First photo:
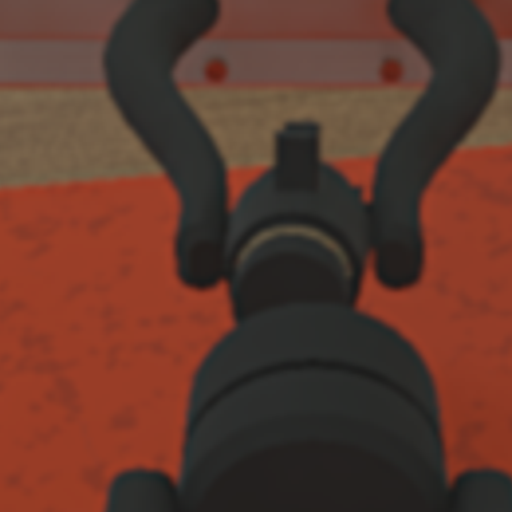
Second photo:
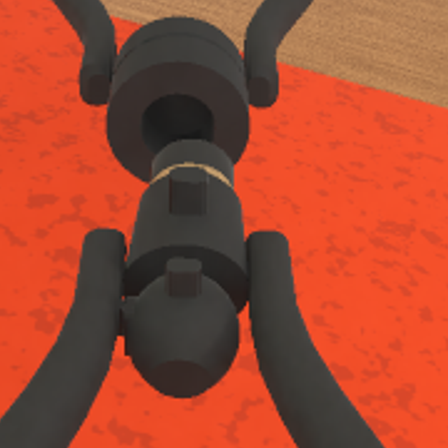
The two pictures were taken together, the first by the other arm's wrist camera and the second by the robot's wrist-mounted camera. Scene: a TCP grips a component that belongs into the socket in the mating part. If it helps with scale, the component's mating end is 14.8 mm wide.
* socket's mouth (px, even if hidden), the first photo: [313, 415]
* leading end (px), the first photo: [289, 308]
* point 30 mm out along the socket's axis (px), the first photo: [313, 289]
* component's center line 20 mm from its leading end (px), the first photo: [296, 257]
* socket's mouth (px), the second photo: [177, 128]
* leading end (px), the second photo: [192, 170]
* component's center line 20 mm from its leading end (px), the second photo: [188, 248]
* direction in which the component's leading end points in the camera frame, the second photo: [0.03, -0.70, 0.72]
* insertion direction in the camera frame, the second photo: [0.00, -0.57, 0.82]
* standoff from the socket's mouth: 20.3 mm
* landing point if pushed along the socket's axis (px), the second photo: [192, 116]
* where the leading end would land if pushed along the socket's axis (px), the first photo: [287, 395]

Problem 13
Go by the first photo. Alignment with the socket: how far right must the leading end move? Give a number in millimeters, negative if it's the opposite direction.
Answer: 2.9

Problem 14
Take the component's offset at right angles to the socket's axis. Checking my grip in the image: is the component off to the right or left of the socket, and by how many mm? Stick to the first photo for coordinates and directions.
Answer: Left, 2.9 mm

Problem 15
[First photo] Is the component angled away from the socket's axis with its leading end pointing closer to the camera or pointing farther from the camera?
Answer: closer

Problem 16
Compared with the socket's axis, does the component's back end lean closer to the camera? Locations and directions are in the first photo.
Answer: no

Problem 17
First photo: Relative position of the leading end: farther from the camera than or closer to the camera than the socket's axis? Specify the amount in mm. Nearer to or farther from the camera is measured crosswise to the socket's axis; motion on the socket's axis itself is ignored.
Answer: 2.5 mm closer

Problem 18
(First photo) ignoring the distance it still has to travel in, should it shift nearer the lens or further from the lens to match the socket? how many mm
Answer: further from the lens, 2.5 mm

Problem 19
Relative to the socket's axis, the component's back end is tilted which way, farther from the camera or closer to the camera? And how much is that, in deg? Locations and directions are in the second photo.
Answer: 9° farther

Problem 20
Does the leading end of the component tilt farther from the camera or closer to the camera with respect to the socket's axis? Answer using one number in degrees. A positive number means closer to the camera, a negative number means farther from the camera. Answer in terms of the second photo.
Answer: 9

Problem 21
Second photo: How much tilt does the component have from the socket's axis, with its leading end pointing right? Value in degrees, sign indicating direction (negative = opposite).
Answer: 2

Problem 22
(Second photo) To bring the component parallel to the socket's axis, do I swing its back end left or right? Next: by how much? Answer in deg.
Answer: 2° right
